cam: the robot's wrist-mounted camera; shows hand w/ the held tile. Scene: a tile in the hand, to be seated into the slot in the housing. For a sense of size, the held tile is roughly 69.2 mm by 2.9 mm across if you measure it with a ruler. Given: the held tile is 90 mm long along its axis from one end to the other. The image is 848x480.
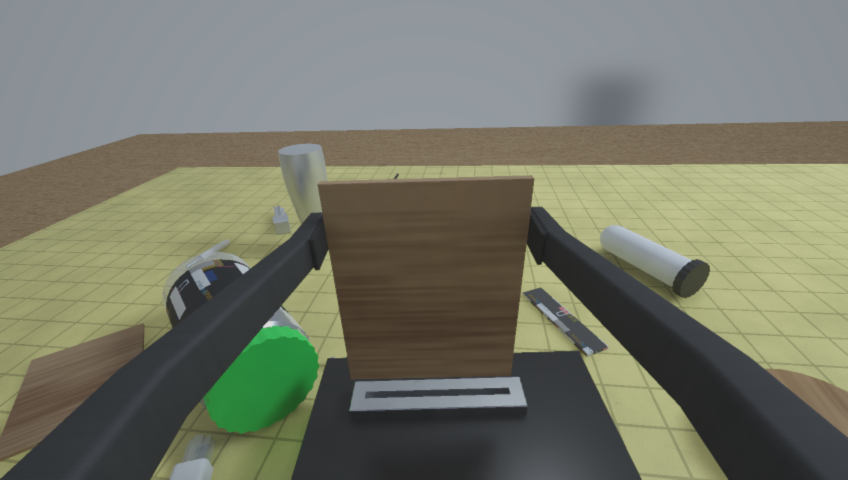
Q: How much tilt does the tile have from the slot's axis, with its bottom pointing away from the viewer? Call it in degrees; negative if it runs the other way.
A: 0

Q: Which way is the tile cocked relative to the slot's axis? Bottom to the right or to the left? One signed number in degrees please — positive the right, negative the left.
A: -1

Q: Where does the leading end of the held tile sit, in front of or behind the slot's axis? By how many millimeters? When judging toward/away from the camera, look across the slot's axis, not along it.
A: in front, 8.9 mm

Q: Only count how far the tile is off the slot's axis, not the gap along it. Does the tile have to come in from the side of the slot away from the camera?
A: No

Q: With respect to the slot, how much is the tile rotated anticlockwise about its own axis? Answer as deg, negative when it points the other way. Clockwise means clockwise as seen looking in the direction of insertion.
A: 0

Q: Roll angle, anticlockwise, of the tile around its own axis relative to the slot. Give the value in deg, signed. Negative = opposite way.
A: 0

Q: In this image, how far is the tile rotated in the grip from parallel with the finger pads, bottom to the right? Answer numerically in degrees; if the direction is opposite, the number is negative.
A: 0

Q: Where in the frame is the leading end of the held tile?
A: (430, 375)

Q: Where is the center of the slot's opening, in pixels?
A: (437, 392)

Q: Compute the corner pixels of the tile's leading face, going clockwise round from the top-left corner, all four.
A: (352, 374), (509, 370), (510, 376), (351, 379)

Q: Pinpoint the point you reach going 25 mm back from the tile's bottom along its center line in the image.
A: (429, 331)

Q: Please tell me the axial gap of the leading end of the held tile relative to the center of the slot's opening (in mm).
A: 22.4 mm

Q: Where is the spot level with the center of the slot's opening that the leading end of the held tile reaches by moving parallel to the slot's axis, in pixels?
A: (432, 409)
